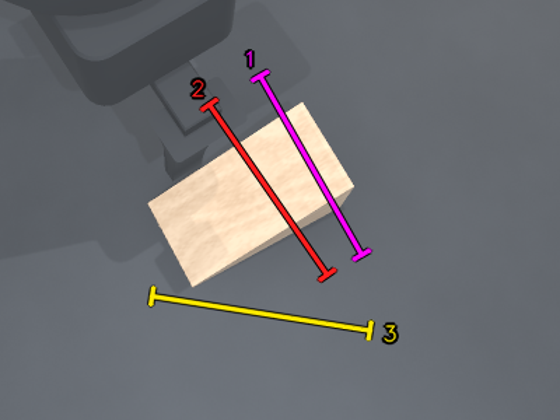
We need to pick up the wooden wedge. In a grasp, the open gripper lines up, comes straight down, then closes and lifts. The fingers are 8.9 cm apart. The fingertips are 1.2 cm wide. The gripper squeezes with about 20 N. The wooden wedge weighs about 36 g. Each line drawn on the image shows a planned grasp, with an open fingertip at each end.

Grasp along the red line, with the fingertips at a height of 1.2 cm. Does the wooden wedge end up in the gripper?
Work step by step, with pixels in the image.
Open fingertips: [209, 104] and [327, 274]
Way in: clear.
The fingers overlap it by 1.6 cm from their tips.
Width at the pads: 4.1 cm
Once gripped, the pads press on it about 5° from head-on.
Weight: about 36 g
Center of mass: [267, 187], 0.0 cm horizontally from the middle of where it's gripped
The pads can hold that.
Answer: Yes.
